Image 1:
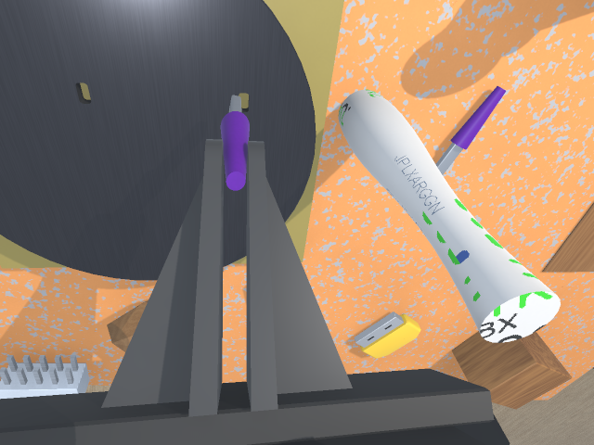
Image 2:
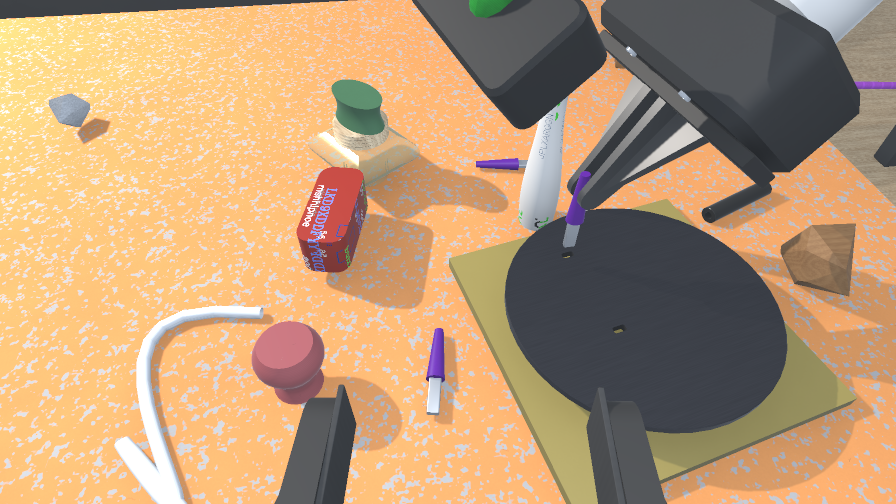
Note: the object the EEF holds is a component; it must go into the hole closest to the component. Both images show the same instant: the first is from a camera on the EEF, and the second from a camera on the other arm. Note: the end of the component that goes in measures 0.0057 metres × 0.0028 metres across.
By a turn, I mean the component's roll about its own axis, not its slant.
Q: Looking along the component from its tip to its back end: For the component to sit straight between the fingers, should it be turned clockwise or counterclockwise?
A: Clockwise
